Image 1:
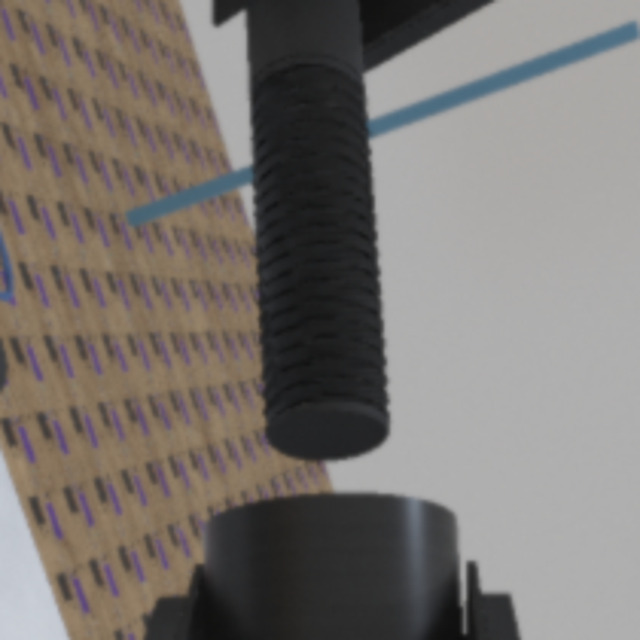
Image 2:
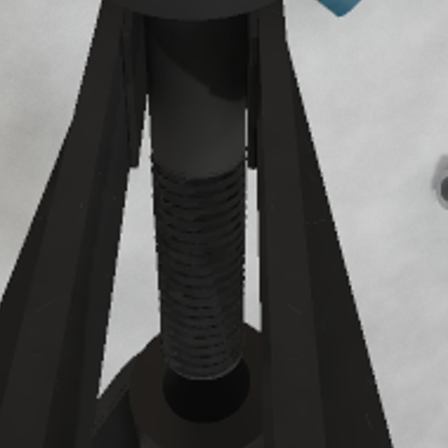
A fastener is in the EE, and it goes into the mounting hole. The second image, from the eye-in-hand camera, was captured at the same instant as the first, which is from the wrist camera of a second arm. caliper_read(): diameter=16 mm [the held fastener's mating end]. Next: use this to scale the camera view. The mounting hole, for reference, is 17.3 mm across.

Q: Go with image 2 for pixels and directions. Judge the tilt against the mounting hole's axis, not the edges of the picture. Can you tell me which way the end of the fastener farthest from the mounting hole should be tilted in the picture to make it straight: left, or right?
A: Left
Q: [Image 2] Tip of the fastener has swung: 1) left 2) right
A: 1
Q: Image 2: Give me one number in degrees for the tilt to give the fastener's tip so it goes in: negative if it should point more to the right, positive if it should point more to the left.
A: -5°
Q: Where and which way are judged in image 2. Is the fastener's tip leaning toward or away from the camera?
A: It's leaning toward the camera.
